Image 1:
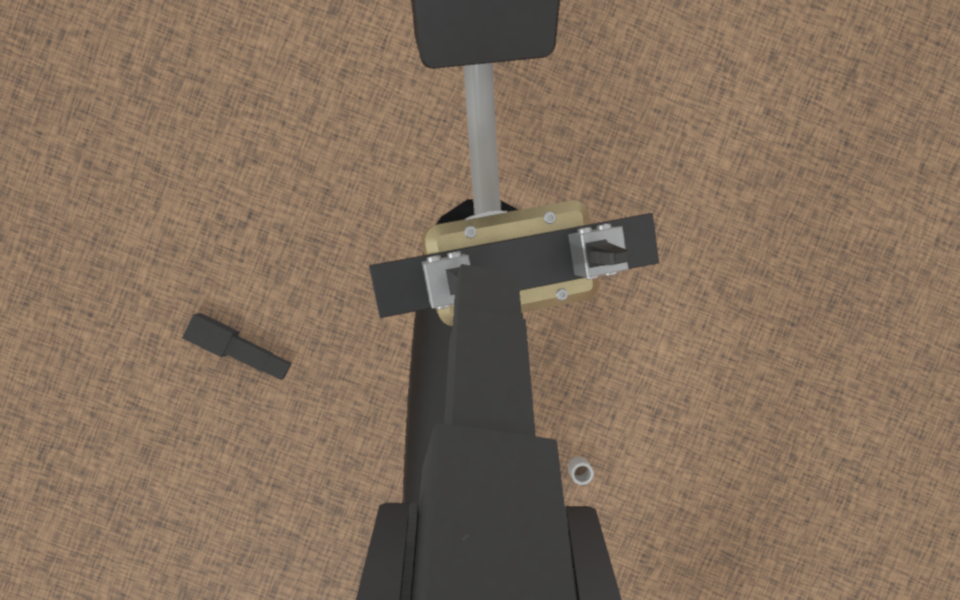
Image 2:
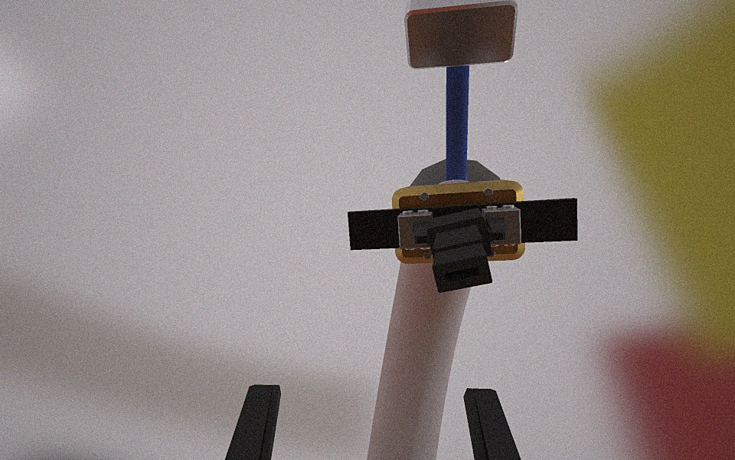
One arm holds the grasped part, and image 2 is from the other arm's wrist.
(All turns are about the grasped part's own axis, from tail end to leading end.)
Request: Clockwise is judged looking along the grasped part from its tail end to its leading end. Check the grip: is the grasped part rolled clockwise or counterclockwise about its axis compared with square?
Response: clockwise

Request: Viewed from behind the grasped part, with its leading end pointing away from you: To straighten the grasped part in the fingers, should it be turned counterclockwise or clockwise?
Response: counterclockwise
